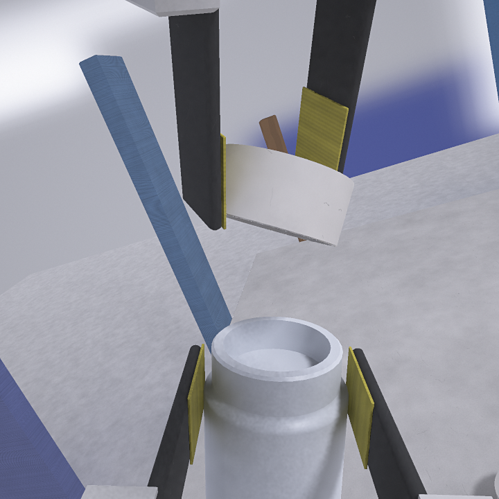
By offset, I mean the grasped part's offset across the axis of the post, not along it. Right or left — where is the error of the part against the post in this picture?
Left
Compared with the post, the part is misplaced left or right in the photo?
Left
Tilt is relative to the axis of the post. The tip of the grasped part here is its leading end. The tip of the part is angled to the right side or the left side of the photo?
It is angled to the left side.
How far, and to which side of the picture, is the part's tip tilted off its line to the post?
14° to the left
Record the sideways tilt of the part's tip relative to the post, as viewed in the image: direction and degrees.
Left, 14°
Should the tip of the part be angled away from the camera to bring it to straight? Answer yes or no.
yes
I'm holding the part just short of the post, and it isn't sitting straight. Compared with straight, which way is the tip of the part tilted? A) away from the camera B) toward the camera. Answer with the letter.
B
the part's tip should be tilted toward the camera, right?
no
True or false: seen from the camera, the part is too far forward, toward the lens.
False
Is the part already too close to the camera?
No
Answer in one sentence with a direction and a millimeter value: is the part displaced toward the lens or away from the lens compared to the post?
It is displaced 12 mm away from the lens.
